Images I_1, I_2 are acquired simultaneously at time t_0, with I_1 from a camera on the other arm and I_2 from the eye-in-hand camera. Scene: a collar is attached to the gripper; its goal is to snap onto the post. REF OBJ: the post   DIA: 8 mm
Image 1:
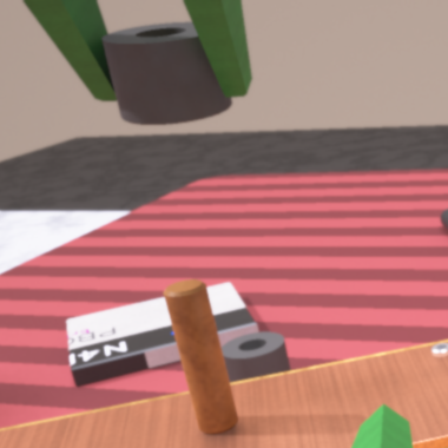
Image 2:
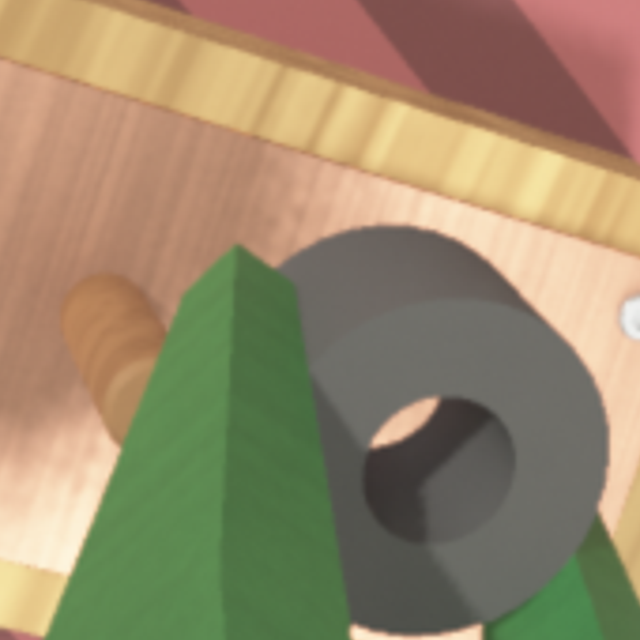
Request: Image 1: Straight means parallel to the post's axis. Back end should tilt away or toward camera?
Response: away
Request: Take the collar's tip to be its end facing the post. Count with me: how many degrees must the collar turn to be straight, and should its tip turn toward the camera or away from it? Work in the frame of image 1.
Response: 6 degrees, toward the camera.
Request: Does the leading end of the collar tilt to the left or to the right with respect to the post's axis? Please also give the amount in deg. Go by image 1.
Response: Left, 1°
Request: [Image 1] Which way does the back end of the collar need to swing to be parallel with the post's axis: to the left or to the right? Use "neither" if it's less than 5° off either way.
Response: neither
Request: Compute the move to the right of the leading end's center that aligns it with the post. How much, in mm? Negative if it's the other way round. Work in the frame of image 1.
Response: -6
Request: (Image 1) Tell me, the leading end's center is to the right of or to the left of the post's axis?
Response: Right
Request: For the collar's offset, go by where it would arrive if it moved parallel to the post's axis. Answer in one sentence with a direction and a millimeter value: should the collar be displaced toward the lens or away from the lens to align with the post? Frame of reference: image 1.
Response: It should be displaced 12 mm toward the lens.
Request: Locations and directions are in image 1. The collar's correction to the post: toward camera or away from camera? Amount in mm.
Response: Toward camera, 12 mm.
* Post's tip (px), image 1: [184, 285]
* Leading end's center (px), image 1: [177, 110]
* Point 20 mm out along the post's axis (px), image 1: [158, 183]
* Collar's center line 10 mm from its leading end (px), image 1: [166, 56]
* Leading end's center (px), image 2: [376, 379]
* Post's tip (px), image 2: [156, 411]
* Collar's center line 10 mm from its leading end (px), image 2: [418, 441]
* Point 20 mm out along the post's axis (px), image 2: [202, 494]
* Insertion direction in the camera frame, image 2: [-0.29, -0.15, 0.95]
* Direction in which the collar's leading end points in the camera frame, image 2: [-0.28, -0.24, 0.93]
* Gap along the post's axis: 31 mm
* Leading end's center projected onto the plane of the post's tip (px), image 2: [274, 272]
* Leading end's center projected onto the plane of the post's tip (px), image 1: [213, 261]
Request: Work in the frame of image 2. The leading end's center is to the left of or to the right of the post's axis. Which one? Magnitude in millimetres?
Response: Right, 9 mm
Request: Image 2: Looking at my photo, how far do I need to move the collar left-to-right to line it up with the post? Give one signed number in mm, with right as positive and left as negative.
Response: -9 mm
